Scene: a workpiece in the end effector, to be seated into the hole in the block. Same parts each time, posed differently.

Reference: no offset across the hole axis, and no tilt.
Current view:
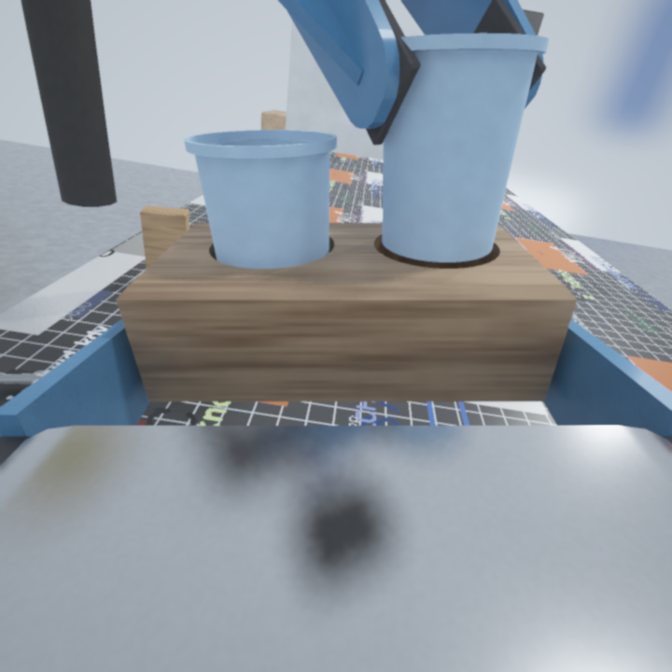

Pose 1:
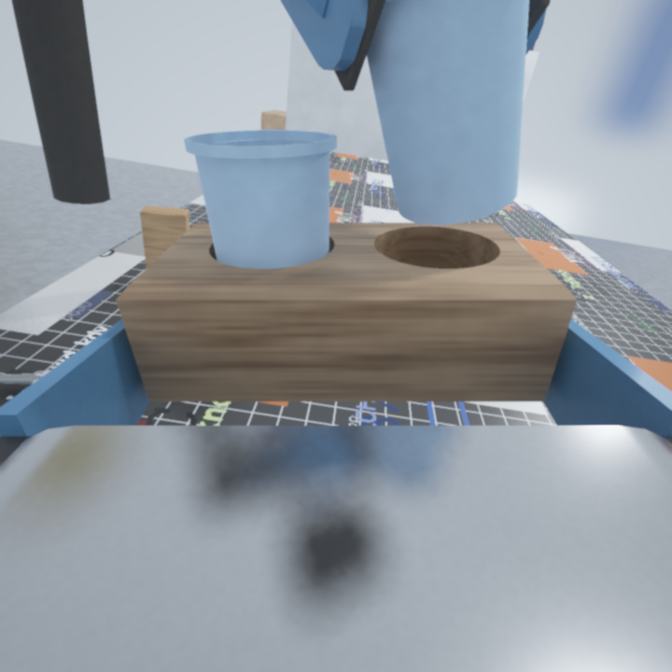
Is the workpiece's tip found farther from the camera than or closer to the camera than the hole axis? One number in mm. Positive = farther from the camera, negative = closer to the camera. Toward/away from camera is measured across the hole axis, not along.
0
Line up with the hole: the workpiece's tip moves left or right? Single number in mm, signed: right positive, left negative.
-3
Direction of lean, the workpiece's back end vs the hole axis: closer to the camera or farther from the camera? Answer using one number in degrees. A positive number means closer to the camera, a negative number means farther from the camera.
10
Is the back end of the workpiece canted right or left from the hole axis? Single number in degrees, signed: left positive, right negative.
11
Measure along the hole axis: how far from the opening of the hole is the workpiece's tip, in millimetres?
11 mm

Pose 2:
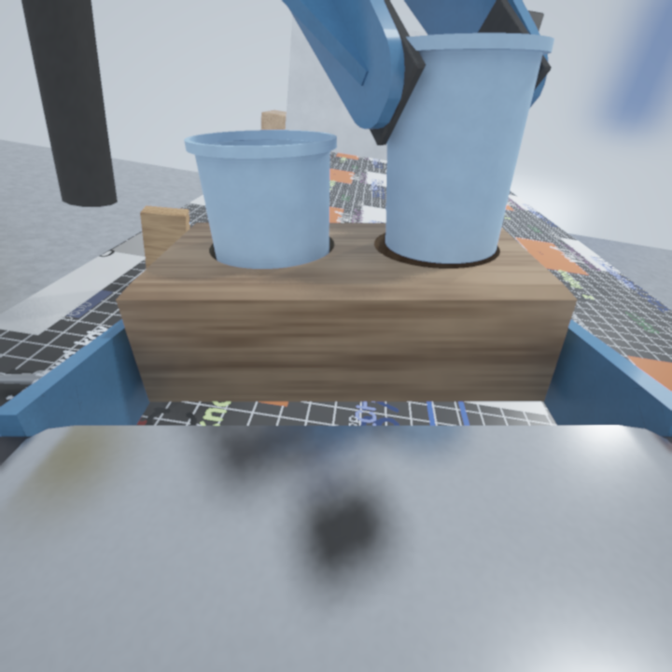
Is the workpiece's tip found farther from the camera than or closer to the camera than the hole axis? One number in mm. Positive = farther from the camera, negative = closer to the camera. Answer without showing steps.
0
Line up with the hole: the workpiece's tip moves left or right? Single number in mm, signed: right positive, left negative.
-1
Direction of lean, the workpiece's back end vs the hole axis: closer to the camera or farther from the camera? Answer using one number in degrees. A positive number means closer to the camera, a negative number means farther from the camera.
0
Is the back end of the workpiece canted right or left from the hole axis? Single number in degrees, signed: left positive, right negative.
0
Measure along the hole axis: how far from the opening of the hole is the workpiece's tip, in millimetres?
1 mm

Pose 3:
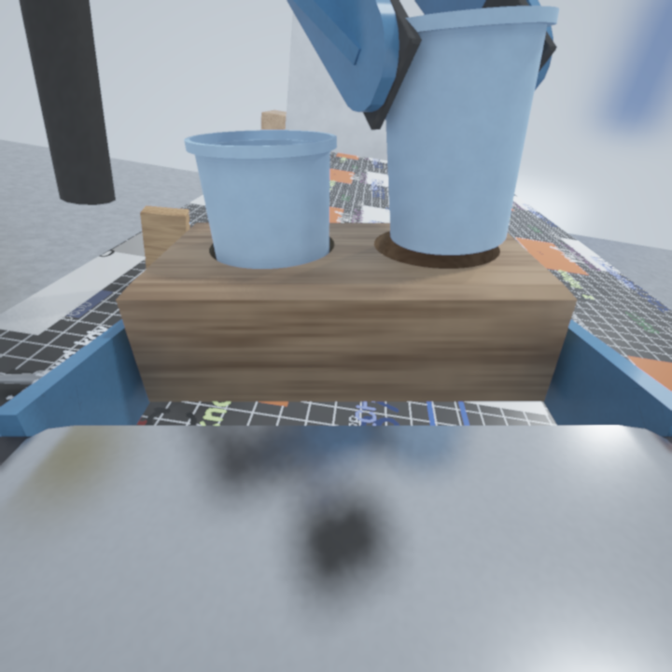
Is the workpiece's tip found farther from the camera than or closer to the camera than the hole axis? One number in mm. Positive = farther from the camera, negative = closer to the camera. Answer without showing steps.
-2
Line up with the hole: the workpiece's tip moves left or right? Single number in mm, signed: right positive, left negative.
-2
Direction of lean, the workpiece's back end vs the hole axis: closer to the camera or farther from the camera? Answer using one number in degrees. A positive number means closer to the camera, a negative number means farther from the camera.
2
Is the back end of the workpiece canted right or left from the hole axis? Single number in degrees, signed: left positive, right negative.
3
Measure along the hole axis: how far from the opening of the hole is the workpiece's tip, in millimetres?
4 mm

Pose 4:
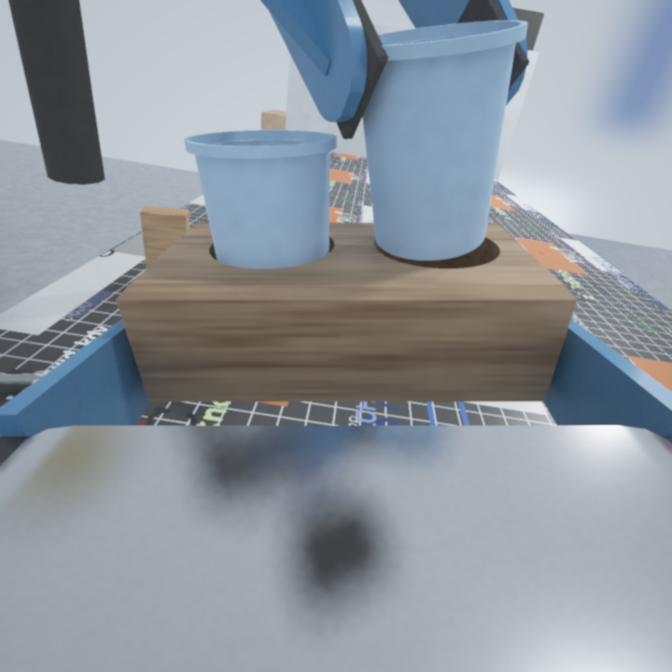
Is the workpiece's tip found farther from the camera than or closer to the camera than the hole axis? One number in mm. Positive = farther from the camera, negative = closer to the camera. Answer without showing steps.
1
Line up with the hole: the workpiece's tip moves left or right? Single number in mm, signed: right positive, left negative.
2
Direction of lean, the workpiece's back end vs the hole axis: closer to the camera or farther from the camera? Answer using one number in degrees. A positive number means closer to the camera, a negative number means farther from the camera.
9
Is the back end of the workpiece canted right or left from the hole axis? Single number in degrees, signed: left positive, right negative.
4
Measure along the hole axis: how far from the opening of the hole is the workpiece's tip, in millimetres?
2 mm

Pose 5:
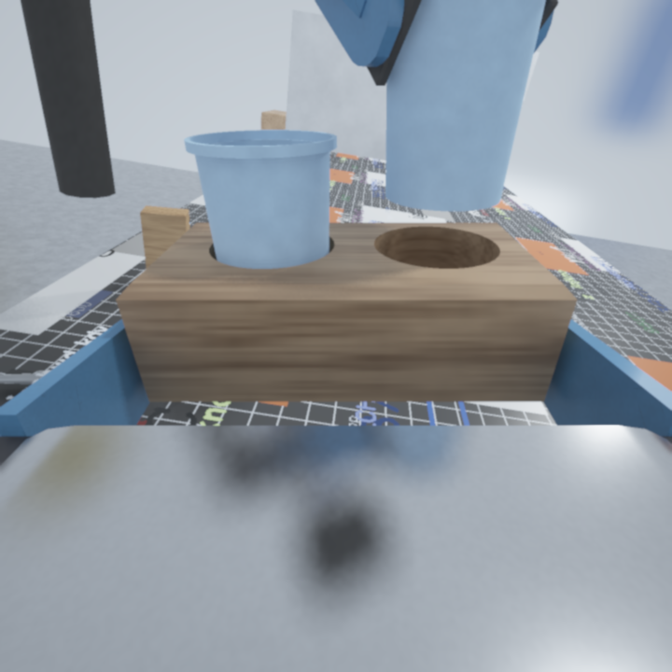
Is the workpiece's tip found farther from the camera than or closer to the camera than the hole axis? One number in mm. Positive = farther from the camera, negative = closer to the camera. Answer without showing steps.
2
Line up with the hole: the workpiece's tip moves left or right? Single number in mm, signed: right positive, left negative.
0
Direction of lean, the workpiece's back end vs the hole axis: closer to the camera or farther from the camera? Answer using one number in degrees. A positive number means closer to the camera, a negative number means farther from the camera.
0
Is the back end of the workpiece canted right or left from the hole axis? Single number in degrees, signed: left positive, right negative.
0
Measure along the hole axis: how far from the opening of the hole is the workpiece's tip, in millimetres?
11 mm

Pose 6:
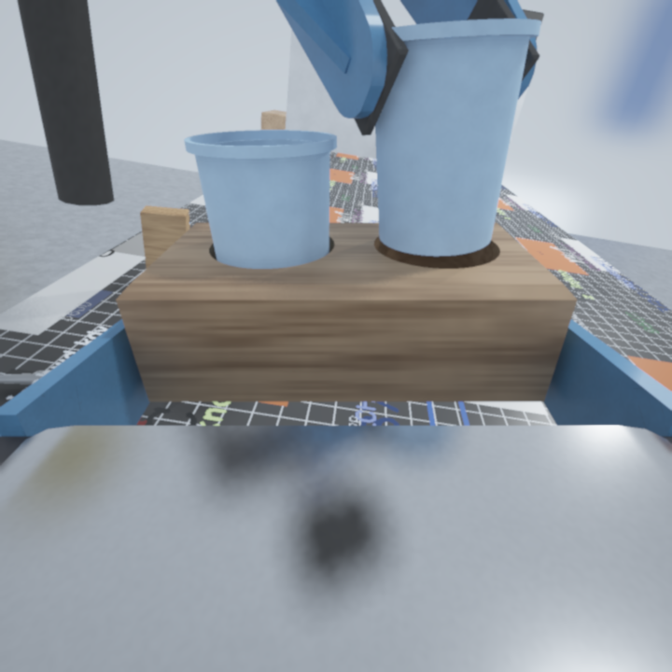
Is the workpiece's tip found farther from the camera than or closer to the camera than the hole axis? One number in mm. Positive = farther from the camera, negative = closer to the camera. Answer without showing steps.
-1
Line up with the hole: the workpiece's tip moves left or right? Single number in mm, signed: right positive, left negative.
1
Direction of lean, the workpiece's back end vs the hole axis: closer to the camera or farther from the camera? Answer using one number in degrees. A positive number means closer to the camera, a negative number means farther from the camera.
2
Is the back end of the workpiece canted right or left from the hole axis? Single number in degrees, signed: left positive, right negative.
2
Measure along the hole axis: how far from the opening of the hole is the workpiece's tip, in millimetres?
3 mm
